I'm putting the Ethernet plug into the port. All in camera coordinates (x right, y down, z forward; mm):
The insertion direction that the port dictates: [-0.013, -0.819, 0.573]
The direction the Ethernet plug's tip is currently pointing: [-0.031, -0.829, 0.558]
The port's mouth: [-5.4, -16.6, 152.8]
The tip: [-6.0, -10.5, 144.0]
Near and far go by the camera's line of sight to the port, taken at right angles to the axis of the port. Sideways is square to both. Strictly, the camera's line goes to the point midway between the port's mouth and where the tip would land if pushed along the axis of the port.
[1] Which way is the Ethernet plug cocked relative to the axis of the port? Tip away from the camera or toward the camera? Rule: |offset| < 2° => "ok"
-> ok
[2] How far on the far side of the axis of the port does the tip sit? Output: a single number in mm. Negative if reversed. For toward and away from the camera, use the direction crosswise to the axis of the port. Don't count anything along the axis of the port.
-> -4
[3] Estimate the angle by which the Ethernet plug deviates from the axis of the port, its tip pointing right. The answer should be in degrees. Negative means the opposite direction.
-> -1
